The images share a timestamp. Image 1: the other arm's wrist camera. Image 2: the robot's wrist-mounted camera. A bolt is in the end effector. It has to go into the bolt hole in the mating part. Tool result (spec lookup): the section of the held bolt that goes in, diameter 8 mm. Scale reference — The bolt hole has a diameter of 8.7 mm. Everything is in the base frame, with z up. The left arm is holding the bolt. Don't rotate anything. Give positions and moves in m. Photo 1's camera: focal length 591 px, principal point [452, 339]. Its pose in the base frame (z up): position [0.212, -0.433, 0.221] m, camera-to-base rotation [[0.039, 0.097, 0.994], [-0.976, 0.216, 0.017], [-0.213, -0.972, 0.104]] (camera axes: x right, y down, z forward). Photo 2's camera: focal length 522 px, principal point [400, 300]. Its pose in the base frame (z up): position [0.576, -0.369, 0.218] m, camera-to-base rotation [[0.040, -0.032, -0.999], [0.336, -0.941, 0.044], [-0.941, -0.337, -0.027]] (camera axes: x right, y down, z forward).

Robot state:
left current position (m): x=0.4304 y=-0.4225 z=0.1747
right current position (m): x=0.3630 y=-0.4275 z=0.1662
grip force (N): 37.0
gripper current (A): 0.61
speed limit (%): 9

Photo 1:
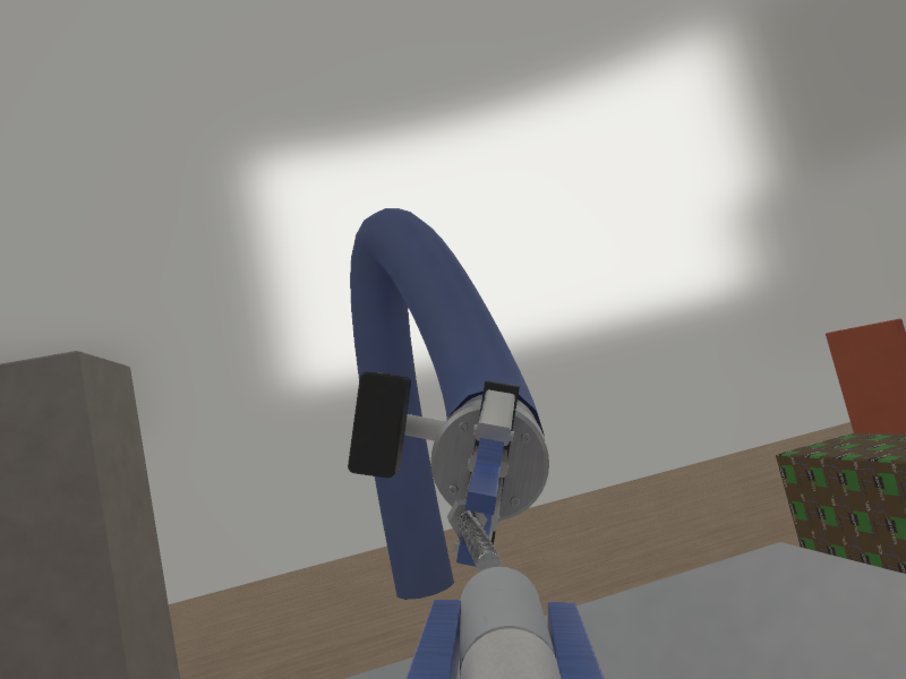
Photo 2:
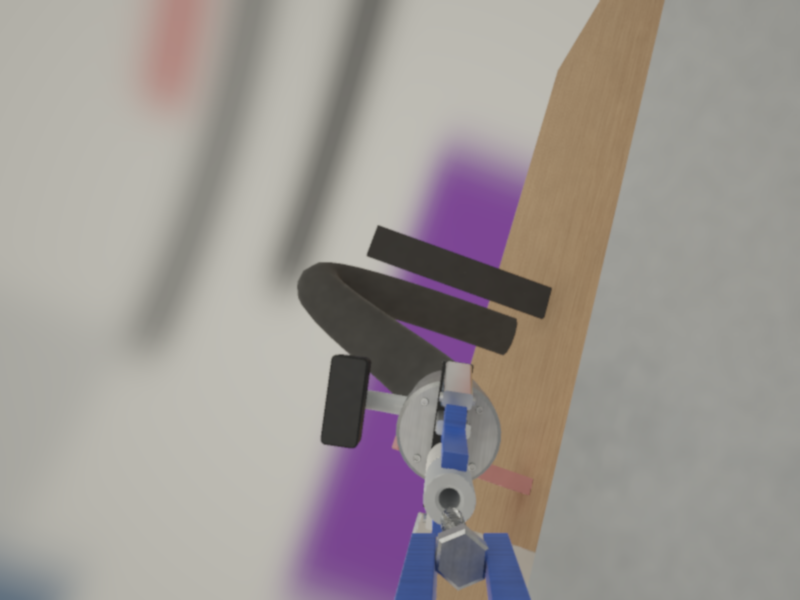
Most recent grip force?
37.0 N

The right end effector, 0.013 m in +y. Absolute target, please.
x=0.3630 y=-0.4145 z=0.1662

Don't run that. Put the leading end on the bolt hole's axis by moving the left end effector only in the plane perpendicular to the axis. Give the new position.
x=0.4304 y=-0.4240 z=0.1745
